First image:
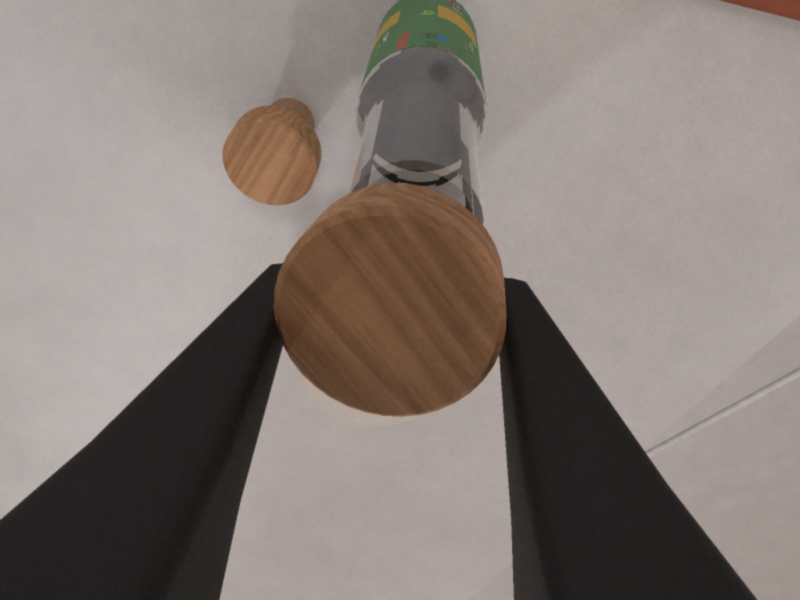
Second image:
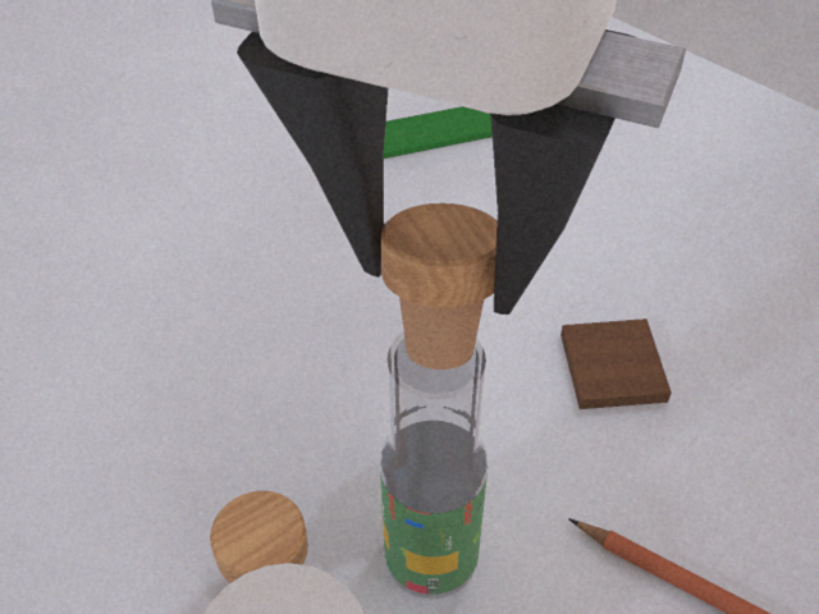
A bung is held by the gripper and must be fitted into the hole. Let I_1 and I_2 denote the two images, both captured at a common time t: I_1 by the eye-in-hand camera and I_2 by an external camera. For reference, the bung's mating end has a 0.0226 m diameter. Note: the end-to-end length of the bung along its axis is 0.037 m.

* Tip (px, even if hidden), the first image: (416, 234)
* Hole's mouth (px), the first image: (413, 224)
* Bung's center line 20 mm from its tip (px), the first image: (402, 274)
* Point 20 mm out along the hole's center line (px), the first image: (408, 287)
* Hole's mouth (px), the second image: (436, 359)
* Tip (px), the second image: (439, 349)
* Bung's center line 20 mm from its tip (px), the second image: (442, 287)
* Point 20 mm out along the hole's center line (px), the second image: (437, 311)
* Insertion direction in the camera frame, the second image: [0.01, 0.65, 0.76]
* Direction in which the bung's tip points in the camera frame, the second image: [-0.01, 0.83, 0.56]
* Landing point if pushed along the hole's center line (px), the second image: (439, 358)
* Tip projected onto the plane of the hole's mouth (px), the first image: (416, 222)

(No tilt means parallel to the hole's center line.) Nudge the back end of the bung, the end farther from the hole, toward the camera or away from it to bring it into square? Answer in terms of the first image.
Away from it

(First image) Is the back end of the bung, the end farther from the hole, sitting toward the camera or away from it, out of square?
Toward the camera

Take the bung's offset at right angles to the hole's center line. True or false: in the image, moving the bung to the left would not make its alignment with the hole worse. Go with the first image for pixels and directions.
True

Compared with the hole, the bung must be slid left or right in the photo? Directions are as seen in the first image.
Left

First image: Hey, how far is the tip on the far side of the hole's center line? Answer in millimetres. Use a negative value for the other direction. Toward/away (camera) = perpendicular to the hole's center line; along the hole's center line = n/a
0

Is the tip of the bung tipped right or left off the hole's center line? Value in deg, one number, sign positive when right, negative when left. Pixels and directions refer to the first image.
5

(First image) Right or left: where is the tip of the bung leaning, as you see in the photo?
right

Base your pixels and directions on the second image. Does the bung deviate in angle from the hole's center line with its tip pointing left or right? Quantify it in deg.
0°
